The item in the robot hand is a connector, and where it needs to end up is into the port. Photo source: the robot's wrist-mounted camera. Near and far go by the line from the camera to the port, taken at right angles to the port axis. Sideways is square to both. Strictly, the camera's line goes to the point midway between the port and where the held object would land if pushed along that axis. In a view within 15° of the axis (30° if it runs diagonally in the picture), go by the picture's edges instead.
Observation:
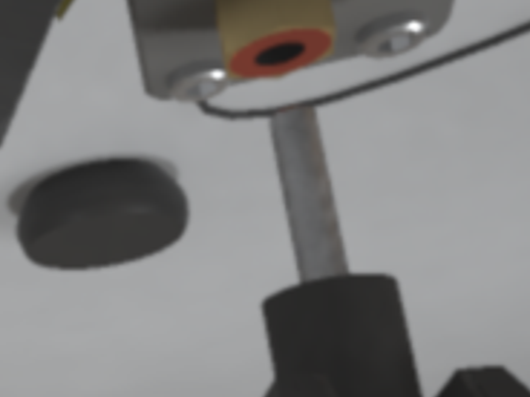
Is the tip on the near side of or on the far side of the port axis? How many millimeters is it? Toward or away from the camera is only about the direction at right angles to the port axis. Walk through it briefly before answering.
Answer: Tip at (291, 111), port at (279, 53)
Gap along the axis ≈ 6.1 mm
Pushed straight in, it lands at (279, 53)
Its miss has a component of 0.1 px to the near side
Scale that way ≈ 4.73 px/mm
Offset = 0.1 / 4.73 = 0.0 mm
=> 0.0 mm
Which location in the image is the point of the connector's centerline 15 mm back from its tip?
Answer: (321, 262)
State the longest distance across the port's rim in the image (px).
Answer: 54
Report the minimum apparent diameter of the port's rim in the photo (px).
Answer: 21
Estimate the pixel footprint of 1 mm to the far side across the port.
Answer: 4.7
